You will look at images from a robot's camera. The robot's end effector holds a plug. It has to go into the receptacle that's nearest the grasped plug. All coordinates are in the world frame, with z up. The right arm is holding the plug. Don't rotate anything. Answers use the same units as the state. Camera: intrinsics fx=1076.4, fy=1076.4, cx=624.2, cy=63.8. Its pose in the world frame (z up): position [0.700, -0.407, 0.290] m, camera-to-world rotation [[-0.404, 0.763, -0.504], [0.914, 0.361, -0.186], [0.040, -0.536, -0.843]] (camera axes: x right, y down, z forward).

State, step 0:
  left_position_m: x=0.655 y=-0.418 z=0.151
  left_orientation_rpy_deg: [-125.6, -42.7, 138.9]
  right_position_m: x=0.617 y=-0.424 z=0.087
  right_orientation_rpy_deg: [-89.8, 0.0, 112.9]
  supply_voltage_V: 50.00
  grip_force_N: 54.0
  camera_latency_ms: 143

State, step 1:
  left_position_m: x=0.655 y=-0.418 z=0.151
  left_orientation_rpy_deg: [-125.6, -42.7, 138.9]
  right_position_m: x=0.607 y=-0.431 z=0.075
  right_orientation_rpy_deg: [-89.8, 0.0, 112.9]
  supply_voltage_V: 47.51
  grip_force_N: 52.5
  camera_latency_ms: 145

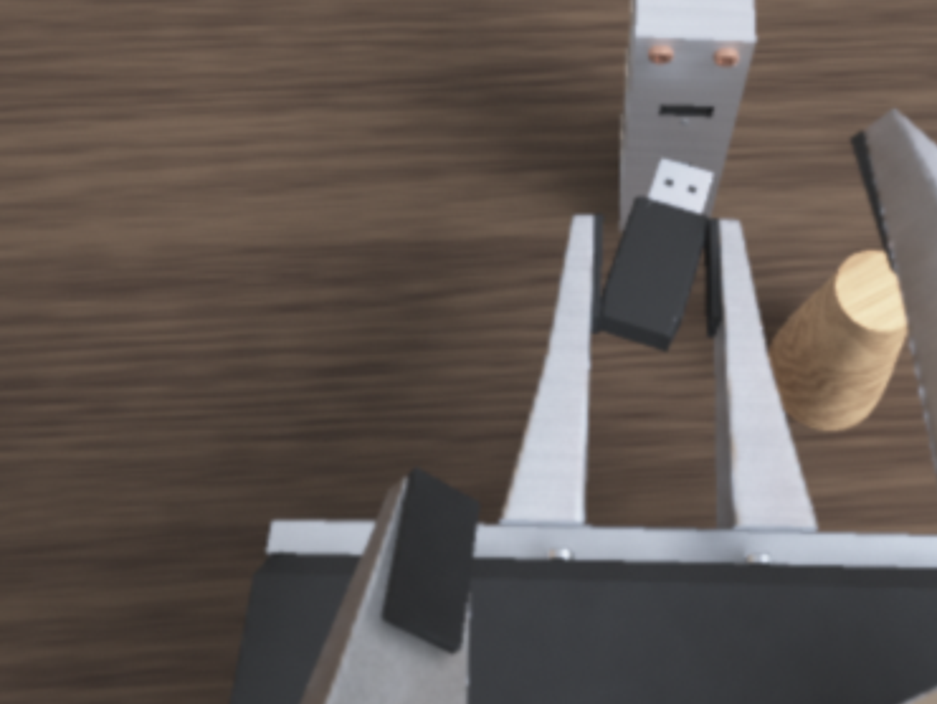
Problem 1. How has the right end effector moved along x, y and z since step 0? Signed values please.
x=-0.010 y=-0.007 z=-0.012
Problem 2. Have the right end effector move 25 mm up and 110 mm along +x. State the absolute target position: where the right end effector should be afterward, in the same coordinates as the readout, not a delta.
x=0.717 y=-0.431 z=0.100
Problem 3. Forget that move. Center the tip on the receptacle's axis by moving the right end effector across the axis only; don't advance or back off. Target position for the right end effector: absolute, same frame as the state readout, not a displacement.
x=0.607 y=-0.431 z=0.076
